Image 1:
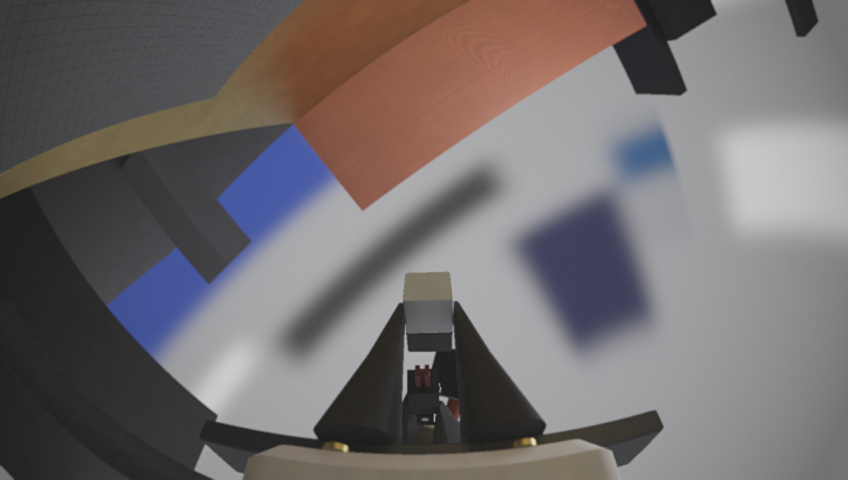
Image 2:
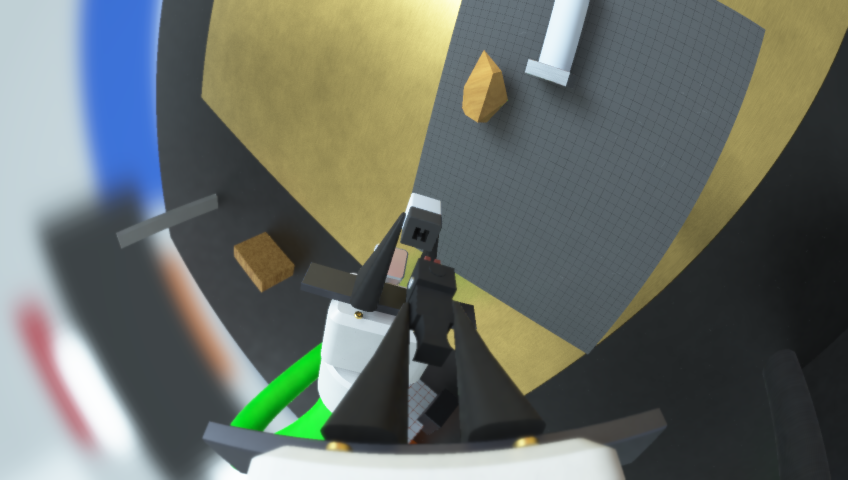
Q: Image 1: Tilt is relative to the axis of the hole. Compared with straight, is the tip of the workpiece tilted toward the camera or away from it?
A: The tip is tilted 4.1° toward the camera.
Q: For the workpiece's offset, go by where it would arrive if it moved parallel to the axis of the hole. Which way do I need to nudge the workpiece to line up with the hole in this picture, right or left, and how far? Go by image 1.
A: Right, 3.6 mm
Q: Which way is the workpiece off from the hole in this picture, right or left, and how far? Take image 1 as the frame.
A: Left, 3.6 mm
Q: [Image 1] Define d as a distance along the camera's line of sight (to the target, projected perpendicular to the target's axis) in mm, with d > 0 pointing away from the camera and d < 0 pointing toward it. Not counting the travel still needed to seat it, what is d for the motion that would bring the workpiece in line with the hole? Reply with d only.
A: -3.4
